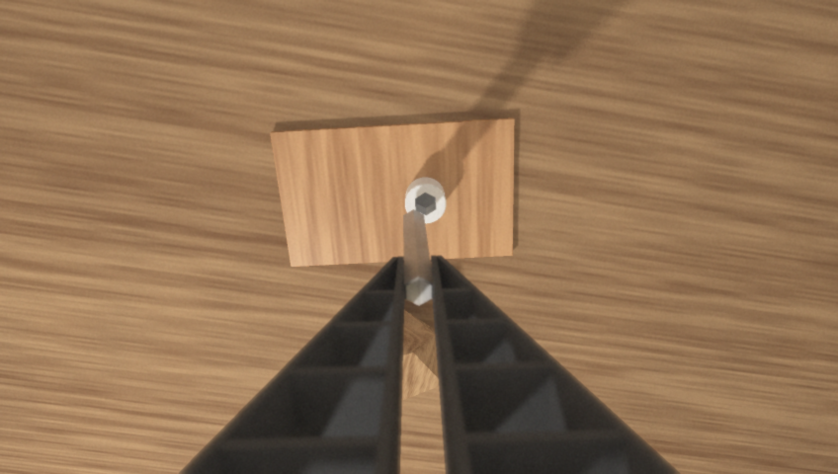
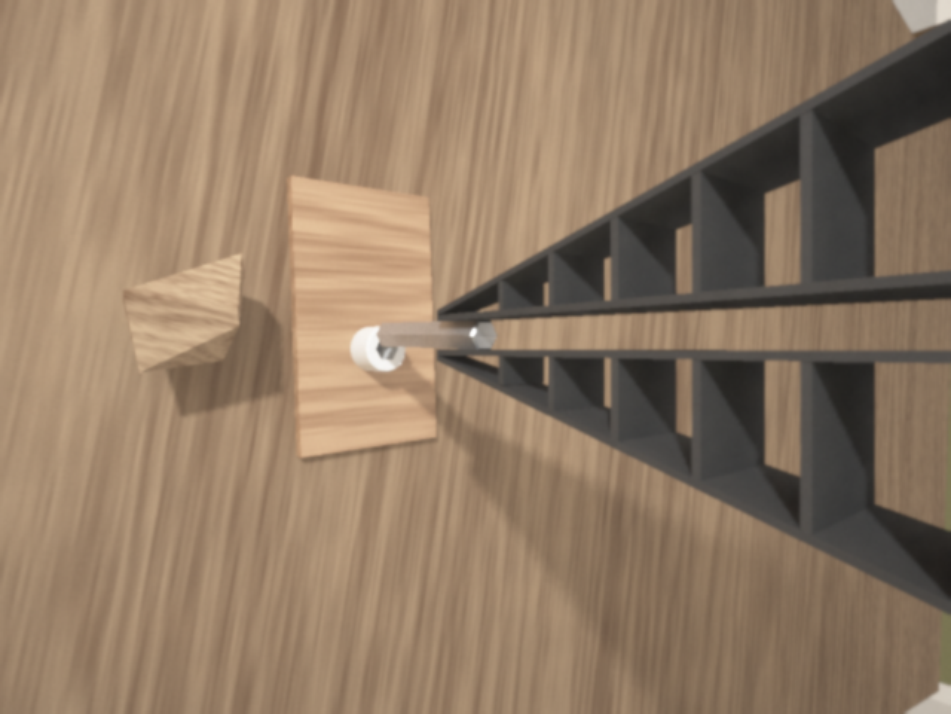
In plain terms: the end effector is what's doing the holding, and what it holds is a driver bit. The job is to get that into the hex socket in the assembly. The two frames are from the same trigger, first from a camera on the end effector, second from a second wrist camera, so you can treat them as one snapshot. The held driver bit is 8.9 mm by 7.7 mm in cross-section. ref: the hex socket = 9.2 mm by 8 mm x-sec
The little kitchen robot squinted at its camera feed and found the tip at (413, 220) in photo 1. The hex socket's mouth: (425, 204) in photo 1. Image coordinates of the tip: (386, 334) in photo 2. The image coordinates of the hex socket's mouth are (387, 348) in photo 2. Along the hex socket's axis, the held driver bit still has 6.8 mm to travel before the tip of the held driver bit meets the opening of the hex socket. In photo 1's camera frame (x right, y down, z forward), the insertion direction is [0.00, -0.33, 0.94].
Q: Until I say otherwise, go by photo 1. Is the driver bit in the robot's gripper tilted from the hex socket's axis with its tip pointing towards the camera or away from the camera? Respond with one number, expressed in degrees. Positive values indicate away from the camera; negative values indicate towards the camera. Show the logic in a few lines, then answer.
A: Tip at (413, 220)
50 mm back along its center line: (418, 285)
If it were straight, that would be at (412, 275)
The difference has a component of 9.7 px away from the camera
At about 3.37 px/mm, that's 9.7 / 3.37 = 2.9 mm
Its tail end leans asin(2.9 / 50) = 3° that way, so its tip points towards the camera
=> -3

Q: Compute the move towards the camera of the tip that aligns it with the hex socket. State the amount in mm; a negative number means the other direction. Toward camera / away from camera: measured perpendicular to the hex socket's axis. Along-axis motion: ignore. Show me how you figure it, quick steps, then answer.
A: Photo 1: tip at (413, 220), hex socket at (425, 204)
Photo 2: tip at (386, 334), hex socket at (387, 348)
Let g be the gap along the axis, d the offset away from photo 1's camera, and s the offset to the right in photo 1
s ≈ -4.6 mm
In photo 1 it looks 5.7 mm out along the axis: 0.27 g + 0.96 d + 0.05 s = 5.7
In photo 2 it looks 0.1 mm out along the axis: 0.52 g - 0.85 d - 0.02 s = 0.1
Solving: g = 6.9 mm, d = 4.2 mm
=> 4.2

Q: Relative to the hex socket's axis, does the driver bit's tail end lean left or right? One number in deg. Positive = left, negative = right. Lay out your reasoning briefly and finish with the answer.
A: Tip at (413, 220)
50 mm back along its center line: (418, 285)
If it were straight, that would be at (412, 275)
The difference has a component of 6.2 px right
At about 3.7 px/mm, that's 6.2 / 3.7 = 1.7 mm
Its tail end leans asin(1.7 / 50) = 2° that way, so its tip points left
=> -2

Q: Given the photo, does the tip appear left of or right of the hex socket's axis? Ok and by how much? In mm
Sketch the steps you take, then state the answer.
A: Tip at (413, 220), hex socket at (425, 204)
Gap along the axis ≈ 6.8 mm
Pushed straight in, it lands at (413, 214)
Its miss has a component of 12.0 px left
Scale that way ≈ 2.63 px/mm
Offset = 12.0 / 2.63 = 4.6 mm
=> 4.6 mm left

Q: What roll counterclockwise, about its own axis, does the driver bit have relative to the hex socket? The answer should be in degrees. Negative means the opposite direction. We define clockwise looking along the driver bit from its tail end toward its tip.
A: -2
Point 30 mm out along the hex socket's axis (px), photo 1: (427, 229)
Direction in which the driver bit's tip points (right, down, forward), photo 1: [-0.04, -0.39, 0.92]
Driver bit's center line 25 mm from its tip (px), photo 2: (426, 334)
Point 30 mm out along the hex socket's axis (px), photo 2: (438, 347)
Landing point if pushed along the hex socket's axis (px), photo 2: (376, 335)

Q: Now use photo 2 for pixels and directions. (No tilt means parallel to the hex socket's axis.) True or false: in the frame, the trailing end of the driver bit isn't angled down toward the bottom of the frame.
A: False

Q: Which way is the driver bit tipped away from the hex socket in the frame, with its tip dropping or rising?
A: rising
